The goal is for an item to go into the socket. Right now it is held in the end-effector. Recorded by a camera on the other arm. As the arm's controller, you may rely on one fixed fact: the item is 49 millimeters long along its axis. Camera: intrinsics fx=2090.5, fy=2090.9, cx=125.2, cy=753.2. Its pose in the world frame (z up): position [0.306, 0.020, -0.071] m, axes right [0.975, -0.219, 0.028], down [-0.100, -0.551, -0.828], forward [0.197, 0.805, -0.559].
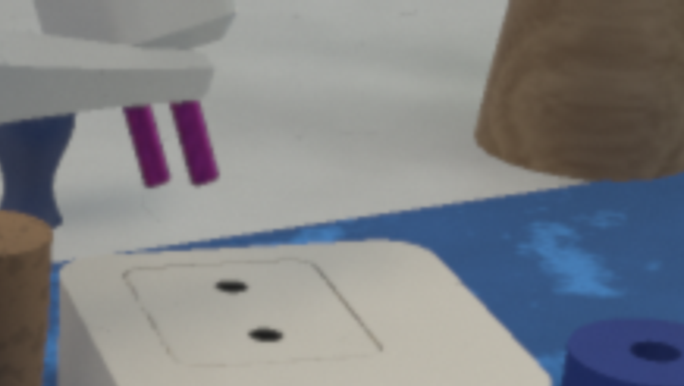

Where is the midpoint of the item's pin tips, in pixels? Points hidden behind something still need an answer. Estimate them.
[181, 184]
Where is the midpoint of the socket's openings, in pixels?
[248, 310]
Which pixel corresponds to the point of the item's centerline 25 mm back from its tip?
[134, 13]
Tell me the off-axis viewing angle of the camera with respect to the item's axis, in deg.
84.4 deg
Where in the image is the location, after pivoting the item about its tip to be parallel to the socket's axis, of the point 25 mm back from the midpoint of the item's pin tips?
[189, 12]
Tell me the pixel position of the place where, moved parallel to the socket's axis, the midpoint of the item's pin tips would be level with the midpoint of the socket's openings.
[177, 280]
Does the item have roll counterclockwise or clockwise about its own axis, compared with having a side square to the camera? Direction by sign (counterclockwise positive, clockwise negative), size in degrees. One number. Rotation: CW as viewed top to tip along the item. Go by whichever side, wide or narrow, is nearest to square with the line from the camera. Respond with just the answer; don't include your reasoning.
21.2
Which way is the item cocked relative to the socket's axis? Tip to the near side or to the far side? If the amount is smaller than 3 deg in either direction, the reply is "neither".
near side
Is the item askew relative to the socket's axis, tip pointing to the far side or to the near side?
near side
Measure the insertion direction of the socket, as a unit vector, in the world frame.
[0.00, 0.00, -1.00]
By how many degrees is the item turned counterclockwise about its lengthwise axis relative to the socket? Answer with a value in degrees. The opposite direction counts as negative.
10.4
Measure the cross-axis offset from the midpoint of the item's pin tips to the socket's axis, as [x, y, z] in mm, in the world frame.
[7.6, -13.2, 0.0]
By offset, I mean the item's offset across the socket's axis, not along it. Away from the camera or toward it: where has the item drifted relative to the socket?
Away from it
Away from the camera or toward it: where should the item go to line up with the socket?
Toward it
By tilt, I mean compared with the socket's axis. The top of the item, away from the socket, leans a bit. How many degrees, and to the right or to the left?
18.7° to the left
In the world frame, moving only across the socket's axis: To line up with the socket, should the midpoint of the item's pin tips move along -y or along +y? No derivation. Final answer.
-y
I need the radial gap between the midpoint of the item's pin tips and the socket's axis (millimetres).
15.3 mm
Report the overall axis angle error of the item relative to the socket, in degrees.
22.4 deg
